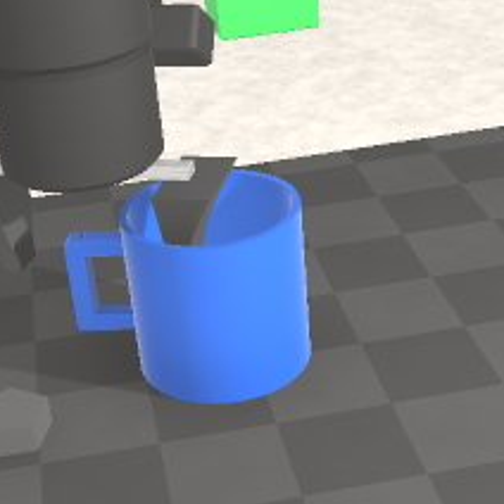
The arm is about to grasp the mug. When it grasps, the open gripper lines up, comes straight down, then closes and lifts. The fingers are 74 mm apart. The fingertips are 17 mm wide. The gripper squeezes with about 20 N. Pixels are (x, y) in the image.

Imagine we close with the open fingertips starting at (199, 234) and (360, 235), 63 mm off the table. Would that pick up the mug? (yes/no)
yes
